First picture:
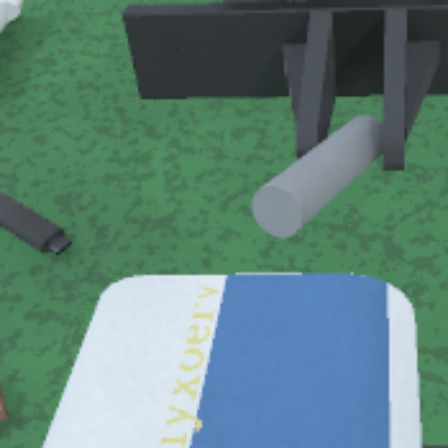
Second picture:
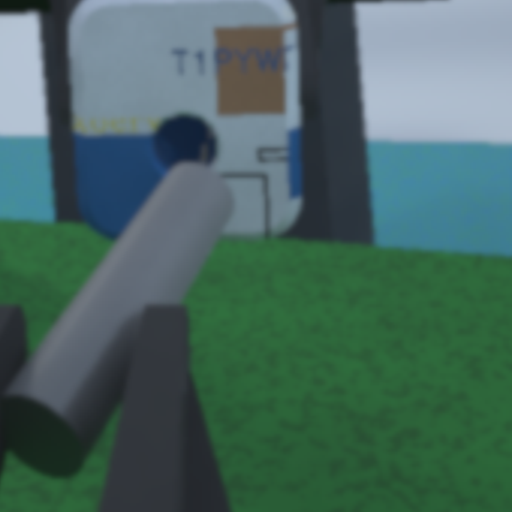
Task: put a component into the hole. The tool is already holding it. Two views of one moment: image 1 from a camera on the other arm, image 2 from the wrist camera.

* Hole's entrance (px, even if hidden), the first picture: [274, 398]
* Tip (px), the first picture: [276, 212]
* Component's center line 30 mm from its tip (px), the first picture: [355, 146]
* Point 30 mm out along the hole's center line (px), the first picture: [295, 233]
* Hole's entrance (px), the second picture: [184, 147]
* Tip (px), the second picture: [199, 195]
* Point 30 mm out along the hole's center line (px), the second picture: [177, 224]
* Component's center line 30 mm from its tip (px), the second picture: [69, 389]
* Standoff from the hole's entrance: 30.8 mm
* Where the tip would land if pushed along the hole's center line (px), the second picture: [201, 122]
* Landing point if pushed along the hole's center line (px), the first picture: [249, 380]
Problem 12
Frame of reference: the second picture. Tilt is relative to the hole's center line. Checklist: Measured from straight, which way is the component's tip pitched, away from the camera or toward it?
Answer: The tip is pitched 17° toward the camera.
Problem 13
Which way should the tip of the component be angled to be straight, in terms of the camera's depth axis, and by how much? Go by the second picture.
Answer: Away from the camera, 17°
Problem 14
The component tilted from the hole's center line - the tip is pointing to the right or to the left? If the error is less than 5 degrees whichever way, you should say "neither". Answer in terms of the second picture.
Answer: Right
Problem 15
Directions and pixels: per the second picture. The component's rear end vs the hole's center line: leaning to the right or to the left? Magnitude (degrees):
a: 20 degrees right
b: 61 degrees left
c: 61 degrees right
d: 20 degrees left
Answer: d
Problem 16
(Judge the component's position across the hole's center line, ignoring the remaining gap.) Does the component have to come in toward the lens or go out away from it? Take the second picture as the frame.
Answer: out
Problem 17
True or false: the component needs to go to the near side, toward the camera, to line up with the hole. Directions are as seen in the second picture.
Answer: False
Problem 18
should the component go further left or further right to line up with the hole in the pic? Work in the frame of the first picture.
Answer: further right
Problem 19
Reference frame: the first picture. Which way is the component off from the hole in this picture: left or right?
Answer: left
